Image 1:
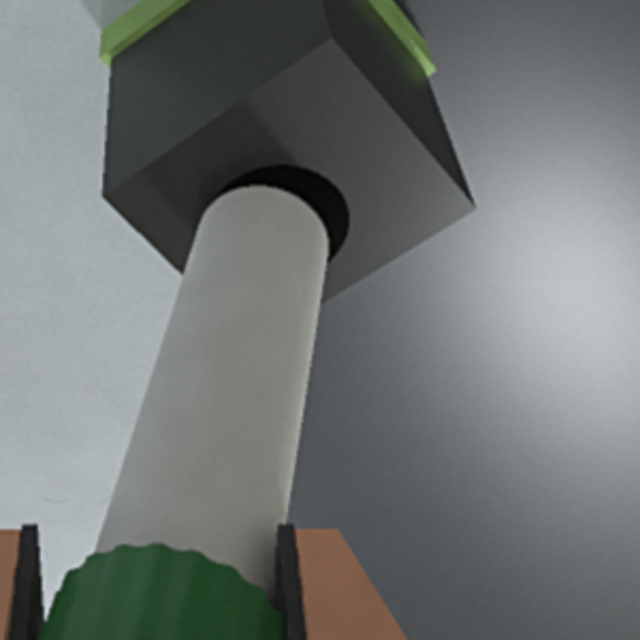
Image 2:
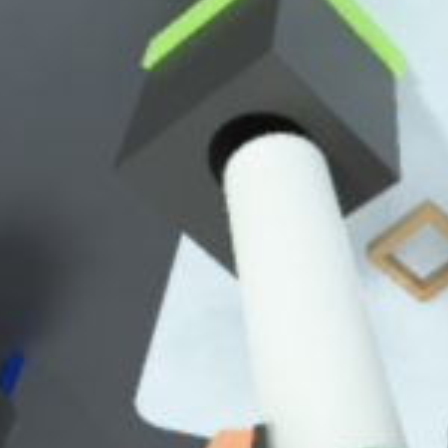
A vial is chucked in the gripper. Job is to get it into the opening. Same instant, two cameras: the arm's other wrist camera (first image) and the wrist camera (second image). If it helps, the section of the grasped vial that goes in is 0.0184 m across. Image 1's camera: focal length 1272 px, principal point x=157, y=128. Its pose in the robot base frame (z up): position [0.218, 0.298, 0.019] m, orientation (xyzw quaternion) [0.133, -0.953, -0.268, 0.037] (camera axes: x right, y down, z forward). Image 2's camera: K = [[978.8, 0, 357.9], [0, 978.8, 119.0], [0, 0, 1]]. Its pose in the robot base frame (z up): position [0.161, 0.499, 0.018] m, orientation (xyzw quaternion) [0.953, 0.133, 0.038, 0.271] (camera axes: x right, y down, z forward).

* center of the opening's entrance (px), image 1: x=278, y=224
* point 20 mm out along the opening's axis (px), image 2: x=253, y=227
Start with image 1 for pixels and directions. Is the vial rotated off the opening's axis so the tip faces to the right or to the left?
right
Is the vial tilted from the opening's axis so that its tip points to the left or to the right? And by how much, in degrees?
11 degrees right
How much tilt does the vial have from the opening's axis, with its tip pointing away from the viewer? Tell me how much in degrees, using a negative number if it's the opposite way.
+5
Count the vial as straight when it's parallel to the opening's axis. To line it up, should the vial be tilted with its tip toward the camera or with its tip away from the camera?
Tilt it 5° with its tip toward the camera.
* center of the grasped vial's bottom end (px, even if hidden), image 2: x=275, y=173
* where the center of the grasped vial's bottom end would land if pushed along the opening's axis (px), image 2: x=277, y=161
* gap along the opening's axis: 4 mm
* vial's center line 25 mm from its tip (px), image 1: x=237, y=347
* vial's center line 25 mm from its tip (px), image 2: x=296, y=267
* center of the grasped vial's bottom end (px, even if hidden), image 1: x=263, y=239
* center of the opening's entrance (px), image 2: x=263, y=159
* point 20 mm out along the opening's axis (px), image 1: x=290, y=313
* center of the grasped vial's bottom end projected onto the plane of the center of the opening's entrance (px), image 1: x=261, y=222
